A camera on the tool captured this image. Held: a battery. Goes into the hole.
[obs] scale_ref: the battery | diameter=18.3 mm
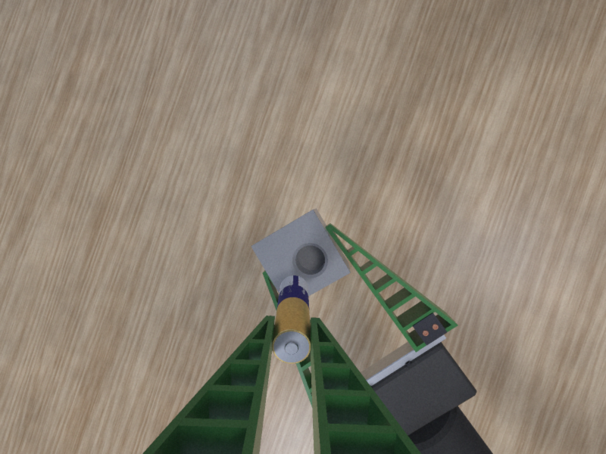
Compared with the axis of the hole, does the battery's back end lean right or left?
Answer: right
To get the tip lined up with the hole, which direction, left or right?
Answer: right
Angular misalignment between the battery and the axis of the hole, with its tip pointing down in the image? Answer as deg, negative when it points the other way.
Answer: -10
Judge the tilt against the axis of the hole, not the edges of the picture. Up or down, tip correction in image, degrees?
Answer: Down 10°
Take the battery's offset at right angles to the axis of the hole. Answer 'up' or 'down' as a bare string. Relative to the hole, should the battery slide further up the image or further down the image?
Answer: up
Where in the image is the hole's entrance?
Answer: (310, 260)
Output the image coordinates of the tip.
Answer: (294, 288)
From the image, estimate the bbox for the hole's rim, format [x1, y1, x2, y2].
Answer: [295, 246, 324, 275]
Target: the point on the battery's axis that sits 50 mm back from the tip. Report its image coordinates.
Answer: (292, 329)
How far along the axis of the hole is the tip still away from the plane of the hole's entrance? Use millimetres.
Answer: Can't tell exactly from nearly end-on: roughly 9 to 34 mm. A side view would help.
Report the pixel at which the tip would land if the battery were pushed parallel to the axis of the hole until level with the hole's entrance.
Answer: (296, 282)
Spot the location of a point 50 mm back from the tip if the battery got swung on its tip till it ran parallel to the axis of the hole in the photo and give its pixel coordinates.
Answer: (282, 313)
